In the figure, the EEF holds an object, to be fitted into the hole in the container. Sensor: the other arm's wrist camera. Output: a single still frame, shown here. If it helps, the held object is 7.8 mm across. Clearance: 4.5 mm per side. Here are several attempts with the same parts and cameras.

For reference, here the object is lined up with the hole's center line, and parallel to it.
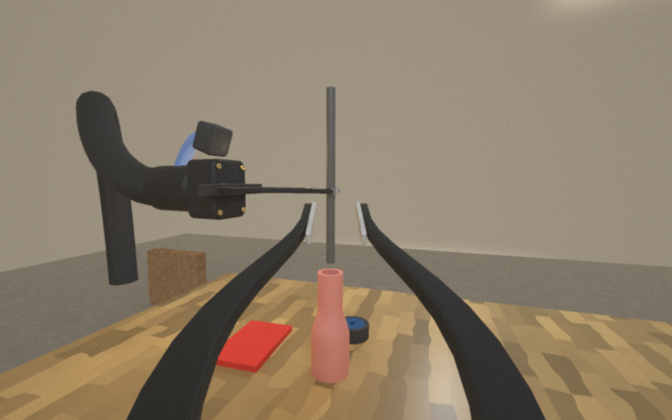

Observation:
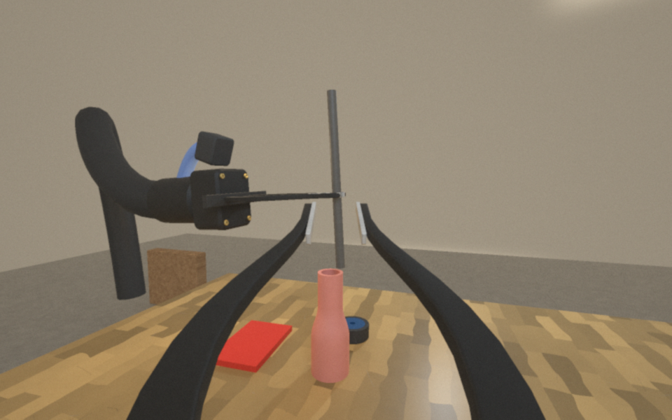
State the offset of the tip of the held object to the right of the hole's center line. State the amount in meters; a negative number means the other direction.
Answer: 0.0089
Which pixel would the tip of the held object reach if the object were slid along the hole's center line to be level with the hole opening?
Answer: [340, 273]
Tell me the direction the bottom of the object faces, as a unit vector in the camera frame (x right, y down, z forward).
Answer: [0.05, 0.99, 0.09]

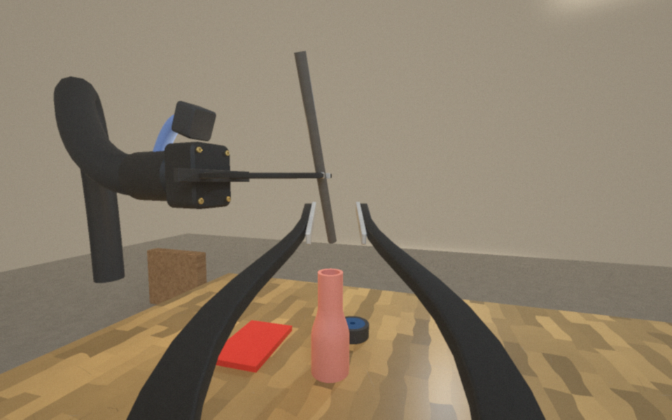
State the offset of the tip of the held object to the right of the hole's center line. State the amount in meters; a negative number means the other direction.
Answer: 0.0016
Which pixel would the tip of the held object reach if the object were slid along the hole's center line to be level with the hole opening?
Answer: [332, 271]
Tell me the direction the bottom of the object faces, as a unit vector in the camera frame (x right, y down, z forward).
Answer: [0.13, 0.86, 0.50]

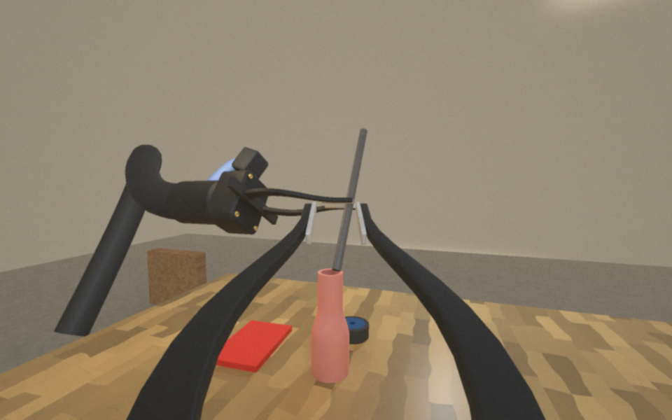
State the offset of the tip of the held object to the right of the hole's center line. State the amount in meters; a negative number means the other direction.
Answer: 0.0052
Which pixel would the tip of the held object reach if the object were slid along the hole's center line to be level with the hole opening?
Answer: [336, 277]
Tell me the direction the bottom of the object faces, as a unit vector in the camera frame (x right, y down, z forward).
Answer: [-0.19, 0.89, -0.42]

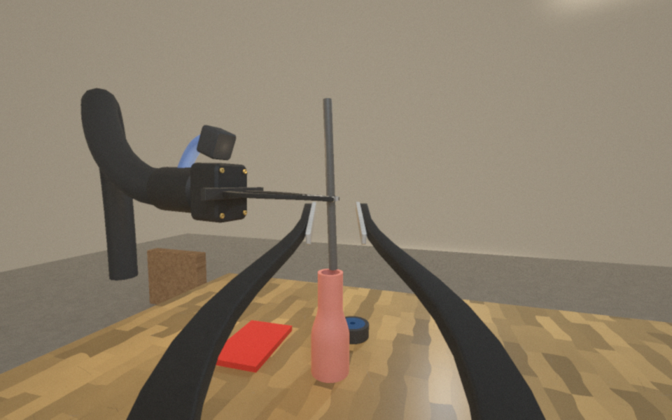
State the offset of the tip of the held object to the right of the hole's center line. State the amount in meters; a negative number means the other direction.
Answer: 0.0026
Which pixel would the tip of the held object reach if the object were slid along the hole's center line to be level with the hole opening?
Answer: [333, 270]
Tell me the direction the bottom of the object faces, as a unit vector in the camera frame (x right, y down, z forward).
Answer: [0.03, 1.00, 0.08]

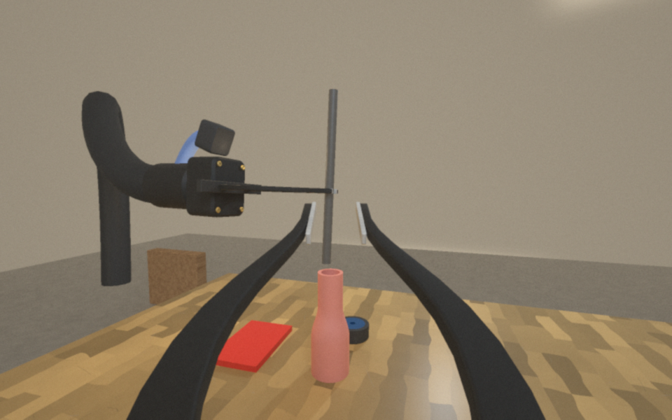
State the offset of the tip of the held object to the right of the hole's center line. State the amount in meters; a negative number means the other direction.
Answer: -0.0037
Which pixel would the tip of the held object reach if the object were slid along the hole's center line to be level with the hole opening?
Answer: [326, 272]
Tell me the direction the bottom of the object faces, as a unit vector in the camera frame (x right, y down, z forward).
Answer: [-0.04, 1.00, 0.04]

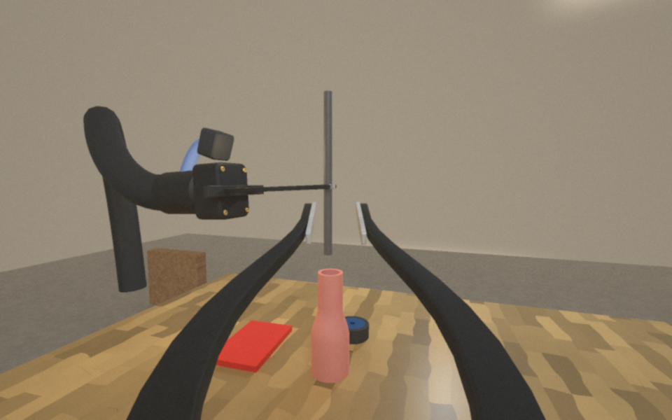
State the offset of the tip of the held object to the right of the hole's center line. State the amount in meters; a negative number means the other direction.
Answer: -0.0023
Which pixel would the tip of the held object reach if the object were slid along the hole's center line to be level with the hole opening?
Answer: [327, 267]
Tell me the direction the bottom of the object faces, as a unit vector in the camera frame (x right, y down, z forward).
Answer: [0.00, 1.00, 0.03]
